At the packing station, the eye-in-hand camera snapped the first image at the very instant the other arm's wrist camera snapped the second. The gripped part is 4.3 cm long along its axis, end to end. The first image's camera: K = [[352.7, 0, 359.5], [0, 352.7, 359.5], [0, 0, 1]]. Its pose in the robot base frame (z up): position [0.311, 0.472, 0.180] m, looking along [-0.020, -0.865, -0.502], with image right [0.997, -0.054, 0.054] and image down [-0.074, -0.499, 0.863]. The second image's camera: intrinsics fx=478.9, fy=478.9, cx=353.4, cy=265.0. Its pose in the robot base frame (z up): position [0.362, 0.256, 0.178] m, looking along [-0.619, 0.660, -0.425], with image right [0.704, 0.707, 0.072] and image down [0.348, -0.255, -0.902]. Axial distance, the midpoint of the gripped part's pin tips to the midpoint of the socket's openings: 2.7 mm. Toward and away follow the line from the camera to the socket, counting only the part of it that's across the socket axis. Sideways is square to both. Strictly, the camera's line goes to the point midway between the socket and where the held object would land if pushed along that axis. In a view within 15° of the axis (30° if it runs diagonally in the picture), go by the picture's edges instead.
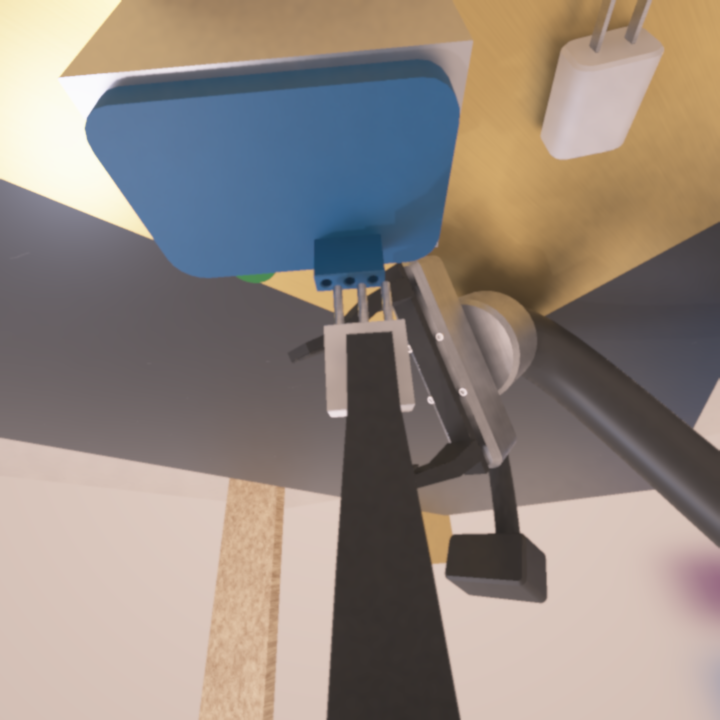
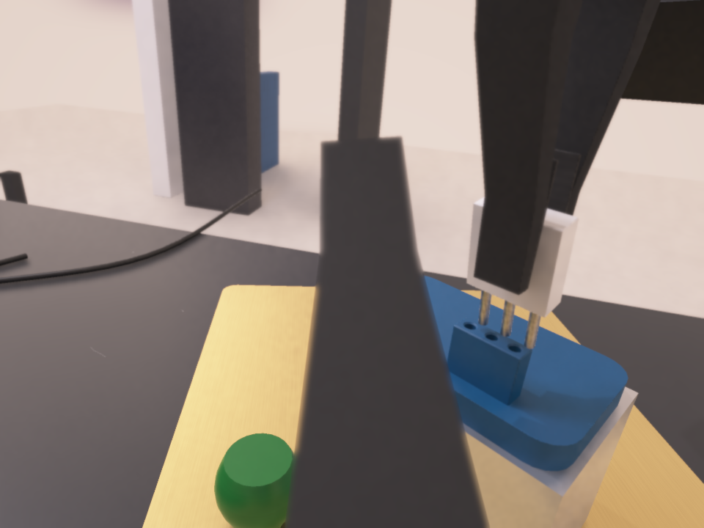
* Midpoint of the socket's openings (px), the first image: [350, 282]
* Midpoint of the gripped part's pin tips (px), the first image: [361, 285]
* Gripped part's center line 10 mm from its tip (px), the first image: [363, 312]
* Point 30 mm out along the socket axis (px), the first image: [354, 357]
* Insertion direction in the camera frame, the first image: [-0.05, -0.86, 0.50]
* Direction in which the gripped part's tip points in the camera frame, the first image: [-0.07, -0.94, 0.33]
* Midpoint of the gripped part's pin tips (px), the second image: [505, 333]
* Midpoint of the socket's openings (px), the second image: [492, 336]
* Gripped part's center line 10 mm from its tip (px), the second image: [509, 308]
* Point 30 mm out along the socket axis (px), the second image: [512, 249]
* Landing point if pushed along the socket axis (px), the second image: [503, 340]
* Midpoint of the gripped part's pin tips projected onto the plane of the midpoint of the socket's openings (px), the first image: [360, 279]
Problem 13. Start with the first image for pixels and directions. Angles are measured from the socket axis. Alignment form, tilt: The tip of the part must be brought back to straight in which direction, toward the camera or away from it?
The tip must be brought back 10.8° away from the camera.
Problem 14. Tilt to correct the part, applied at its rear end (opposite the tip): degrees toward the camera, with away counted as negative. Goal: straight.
10.8°
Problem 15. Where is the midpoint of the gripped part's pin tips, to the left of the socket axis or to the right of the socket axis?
Right
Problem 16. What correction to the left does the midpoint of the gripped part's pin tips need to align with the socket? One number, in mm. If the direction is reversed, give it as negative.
3.7
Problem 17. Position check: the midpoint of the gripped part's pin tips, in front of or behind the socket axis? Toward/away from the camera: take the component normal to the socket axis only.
In front
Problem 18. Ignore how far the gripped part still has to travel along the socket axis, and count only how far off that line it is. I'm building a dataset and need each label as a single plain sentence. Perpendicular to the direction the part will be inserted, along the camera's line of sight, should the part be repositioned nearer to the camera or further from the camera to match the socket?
It should be repositioned further from the camera.
